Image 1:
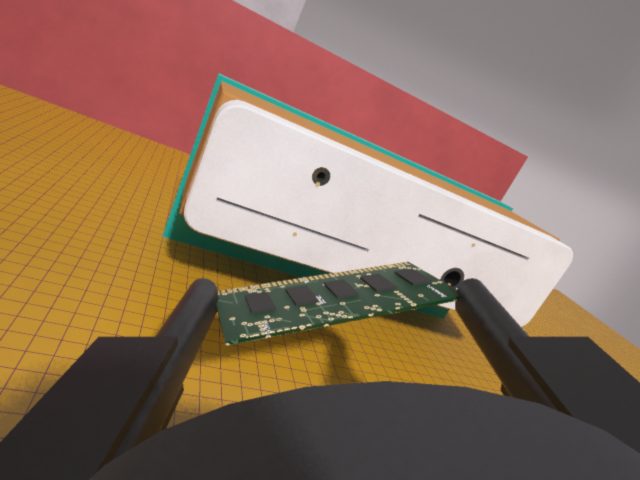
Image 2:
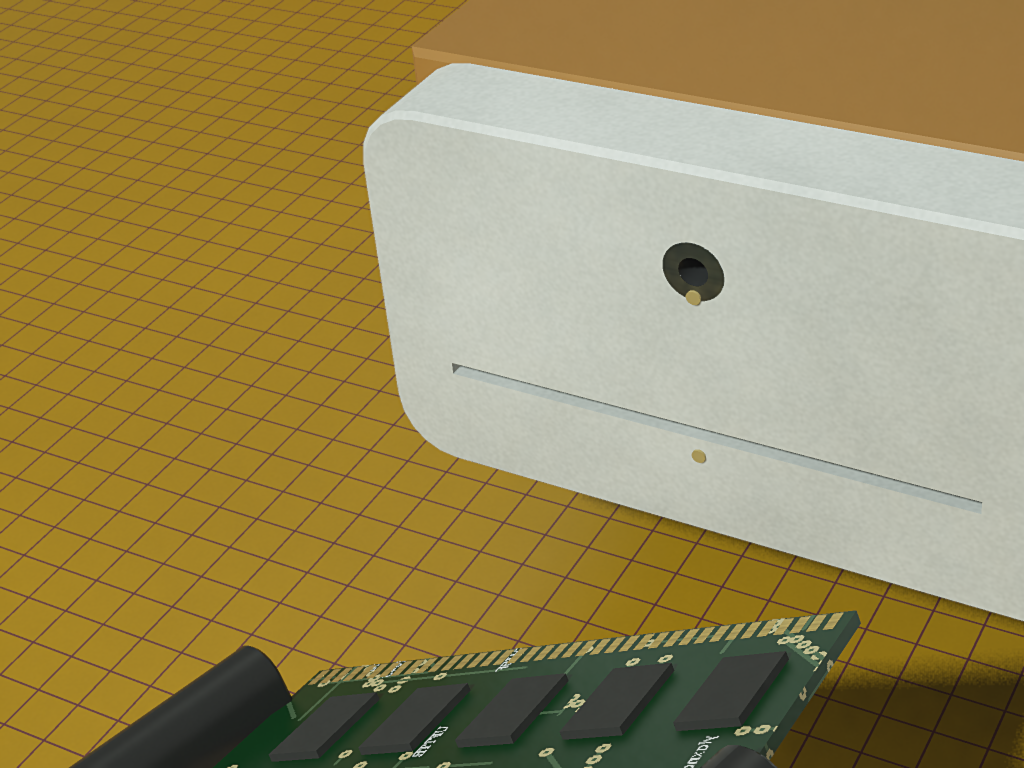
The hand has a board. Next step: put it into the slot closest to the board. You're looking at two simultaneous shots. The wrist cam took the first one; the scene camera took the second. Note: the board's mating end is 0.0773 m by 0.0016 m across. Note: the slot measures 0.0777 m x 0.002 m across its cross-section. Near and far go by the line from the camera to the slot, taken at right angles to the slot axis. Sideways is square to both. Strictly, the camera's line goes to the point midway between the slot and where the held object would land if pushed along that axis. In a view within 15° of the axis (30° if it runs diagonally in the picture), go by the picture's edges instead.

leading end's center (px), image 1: (318, 277)
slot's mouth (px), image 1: (298, 226)
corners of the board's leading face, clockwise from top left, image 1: (218, 290), (404, 261), (404, 265), (218, 294)
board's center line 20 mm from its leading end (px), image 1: (337, 297)
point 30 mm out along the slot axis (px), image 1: (311, 256)
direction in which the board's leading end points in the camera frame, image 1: [-0.32, -0.25, 0.91]
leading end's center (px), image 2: (564, 648)
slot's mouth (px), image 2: (698, 433)
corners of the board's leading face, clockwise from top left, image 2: (330, 668), (842, 611), (847, 624), (335, 679)
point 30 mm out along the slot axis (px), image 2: (596, 570)
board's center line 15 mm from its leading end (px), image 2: (504, 714)
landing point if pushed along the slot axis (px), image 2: (708, 451)
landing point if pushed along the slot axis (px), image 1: (298, 232)
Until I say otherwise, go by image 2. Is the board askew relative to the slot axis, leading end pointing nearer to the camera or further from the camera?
further
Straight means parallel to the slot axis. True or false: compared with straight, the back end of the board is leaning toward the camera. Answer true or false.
true
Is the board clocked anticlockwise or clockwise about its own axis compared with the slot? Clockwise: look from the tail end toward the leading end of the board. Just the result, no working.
anticlockwise
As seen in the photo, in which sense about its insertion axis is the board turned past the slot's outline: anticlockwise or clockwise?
anticlockwise
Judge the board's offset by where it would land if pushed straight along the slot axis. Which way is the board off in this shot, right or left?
It's off to the right.
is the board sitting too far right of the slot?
yes
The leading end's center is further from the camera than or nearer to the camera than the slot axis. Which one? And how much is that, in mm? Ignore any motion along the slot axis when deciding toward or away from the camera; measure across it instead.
1.6 mm further
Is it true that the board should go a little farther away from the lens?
No
